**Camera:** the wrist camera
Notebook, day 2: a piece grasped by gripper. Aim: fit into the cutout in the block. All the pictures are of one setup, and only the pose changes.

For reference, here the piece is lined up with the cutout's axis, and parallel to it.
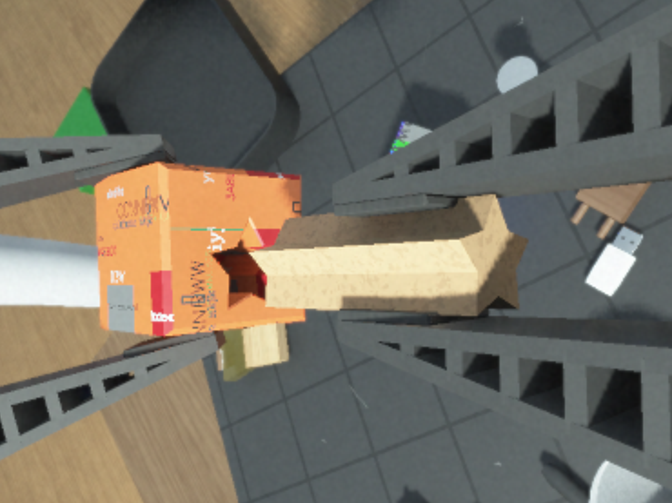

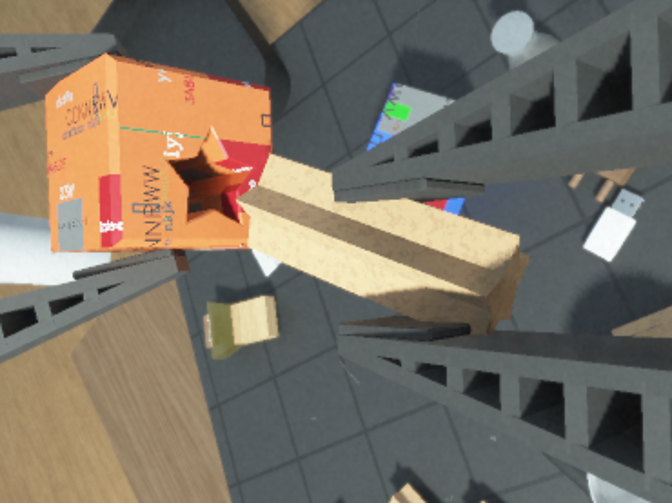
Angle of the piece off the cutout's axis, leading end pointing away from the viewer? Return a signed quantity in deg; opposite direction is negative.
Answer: -11
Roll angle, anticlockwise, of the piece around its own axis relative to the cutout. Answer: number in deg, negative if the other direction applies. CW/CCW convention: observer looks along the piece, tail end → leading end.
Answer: 17
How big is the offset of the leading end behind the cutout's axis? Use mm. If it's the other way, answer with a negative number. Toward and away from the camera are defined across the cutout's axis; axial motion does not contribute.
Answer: 6
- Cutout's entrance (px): [213, 180]
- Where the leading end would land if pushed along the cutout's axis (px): [241, 205]
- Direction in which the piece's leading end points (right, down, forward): [-0.82, -0.33, 0.47]

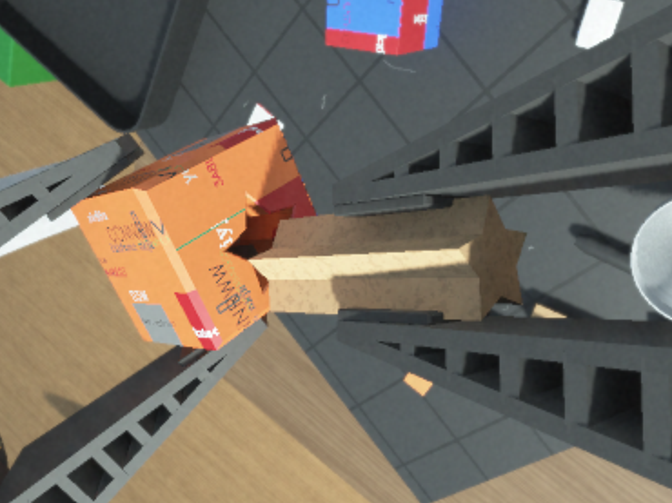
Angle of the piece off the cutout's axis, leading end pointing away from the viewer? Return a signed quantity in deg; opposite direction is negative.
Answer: 0
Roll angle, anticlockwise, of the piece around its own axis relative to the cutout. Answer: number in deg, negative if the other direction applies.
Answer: -20
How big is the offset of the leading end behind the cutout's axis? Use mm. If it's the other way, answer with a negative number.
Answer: 3
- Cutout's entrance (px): [268, 241]
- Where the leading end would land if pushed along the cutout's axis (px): [278, 267]
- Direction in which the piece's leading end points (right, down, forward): [-0.70, 0.02, 0.72]

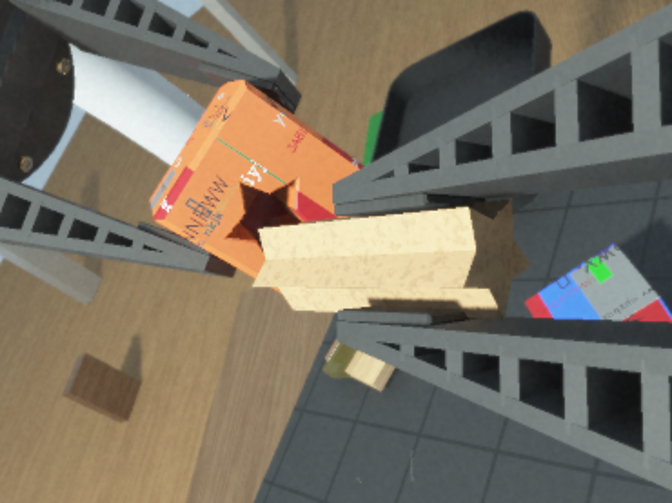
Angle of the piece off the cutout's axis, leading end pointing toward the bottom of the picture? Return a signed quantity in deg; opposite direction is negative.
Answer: 11
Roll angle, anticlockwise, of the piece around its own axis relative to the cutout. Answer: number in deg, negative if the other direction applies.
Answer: 1
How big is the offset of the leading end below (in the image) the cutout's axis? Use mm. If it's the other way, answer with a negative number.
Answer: 8
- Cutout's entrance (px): [271, 219]
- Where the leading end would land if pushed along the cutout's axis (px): [275, 251]
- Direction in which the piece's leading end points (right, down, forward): [-0.70, 0.02, 0.72]
